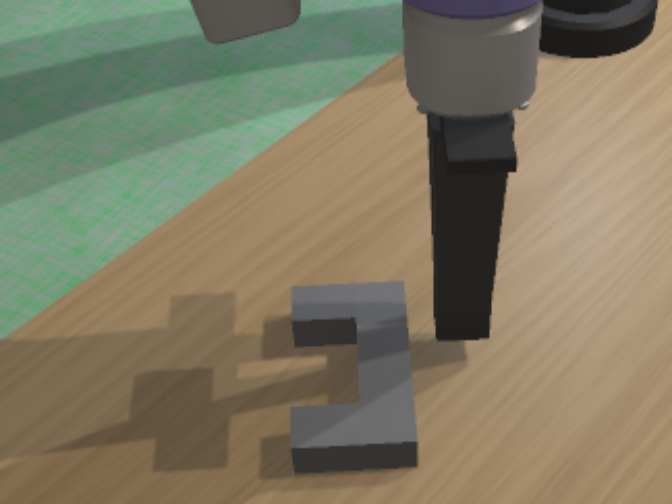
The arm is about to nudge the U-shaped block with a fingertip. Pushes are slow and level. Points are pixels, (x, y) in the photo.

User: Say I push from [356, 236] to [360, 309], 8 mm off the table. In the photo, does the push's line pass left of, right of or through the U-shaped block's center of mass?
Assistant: Through it

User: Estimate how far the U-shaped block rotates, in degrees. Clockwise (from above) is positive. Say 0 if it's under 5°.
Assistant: 0
